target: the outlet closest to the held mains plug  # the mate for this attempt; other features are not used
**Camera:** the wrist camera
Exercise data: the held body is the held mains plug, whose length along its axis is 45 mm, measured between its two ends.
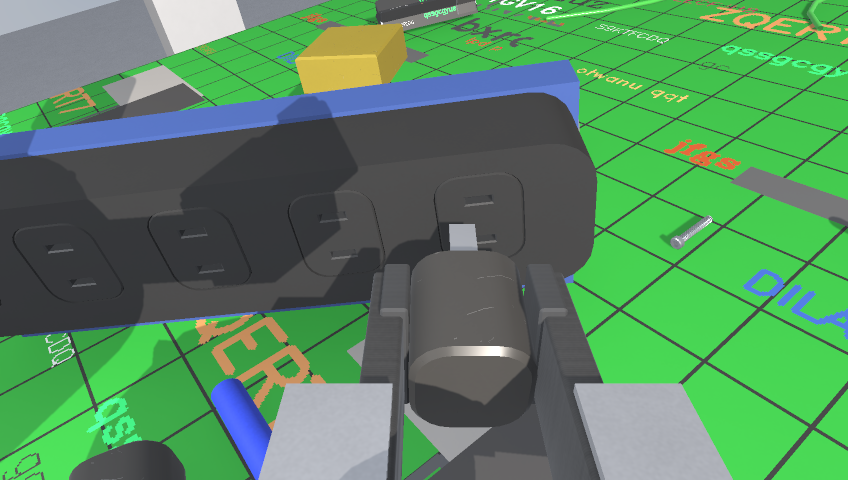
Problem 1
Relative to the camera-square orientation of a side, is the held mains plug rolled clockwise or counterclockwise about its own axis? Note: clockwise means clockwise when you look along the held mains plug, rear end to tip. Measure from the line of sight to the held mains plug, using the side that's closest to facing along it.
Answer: Clockwise
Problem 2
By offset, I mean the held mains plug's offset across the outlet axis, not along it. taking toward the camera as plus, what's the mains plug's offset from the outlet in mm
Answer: -2 mm
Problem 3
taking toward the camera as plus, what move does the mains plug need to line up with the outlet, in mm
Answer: +2 mm
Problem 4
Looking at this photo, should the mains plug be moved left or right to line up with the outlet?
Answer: It should be moved right.
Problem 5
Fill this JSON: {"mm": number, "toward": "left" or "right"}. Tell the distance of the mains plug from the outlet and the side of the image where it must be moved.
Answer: {"mm": 6, "toward": "right"}
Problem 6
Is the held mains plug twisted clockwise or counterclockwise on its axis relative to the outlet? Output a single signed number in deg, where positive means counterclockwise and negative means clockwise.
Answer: -7.9
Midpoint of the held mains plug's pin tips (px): (460, 245)
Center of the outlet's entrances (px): (480, 220)
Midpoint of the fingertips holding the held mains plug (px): (466, 310)
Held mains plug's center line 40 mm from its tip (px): (470, 371)
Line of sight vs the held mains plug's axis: 39.5°
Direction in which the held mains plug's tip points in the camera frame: [0.00, -0.63, 0.78]
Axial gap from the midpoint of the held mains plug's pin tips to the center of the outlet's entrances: 7 mm
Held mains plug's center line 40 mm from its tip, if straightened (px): (470, 371)
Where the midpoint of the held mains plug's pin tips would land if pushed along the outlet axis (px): (459, 228)
